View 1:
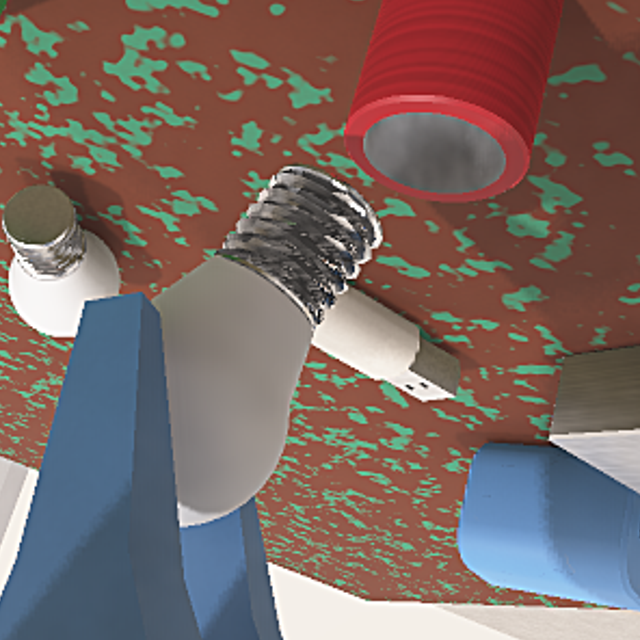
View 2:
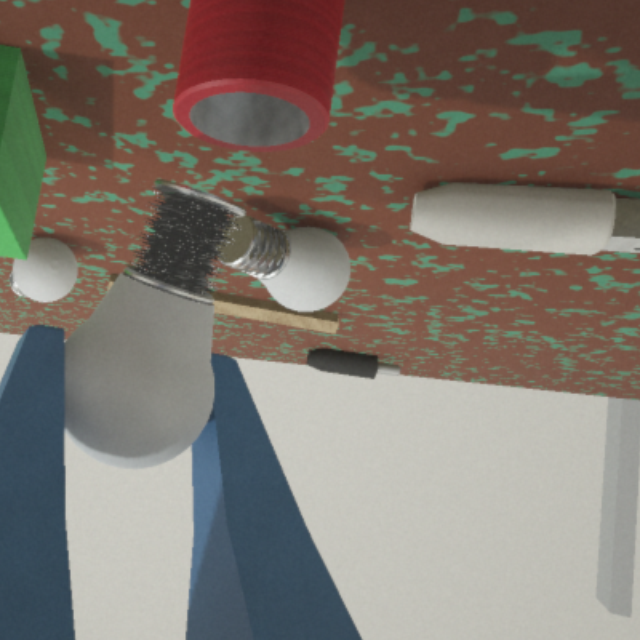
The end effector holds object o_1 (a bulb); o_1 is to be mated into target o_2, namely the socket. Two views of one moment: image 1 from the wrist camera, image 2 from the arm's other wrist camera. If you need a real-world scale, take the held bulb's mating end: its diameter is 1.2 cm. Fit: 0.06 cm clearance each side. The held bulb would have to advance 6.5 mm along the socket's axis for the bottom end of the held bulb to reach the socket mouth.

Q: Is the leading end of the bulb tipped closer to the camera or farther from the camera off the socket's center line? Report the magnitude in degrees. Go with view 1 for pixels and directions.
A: Closer, 2 deg
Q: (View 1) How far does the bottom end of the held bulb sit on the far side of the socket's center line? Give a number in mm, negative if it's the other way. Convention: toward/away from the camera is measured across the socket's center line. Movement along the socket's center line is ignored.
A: 1.8
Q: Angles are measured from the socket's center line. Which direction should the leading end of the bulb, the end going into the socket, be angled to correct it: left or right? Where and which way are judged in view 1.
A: left
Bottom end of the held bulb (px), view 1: (331, 203)
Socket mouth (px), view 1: (432, 155)
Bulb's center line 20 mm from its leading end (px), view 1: (207, 368)
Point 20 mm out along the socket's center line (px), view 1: (383, 346)
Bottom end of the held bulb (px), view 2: (201, 194)
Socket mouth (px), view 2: (248, 121)
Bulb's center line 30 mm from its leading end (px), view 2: (119, 424)
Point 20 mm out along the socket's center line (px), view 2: (222, 297)
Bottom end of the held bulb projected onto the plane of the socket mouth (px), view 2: (209, 142)
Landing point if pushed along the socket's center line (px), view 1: (347, 146)
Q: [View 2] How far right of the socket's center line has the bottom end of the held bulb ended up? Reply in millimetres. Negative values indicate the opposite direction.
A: -4.1
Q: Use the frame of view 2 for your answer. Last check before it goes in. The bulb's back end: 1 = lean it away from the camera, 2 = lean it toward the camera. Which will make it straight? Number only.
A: 2
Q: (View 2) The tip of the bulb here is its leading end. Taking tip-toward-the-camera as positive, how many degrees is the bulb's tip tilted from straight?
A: 16 degrees
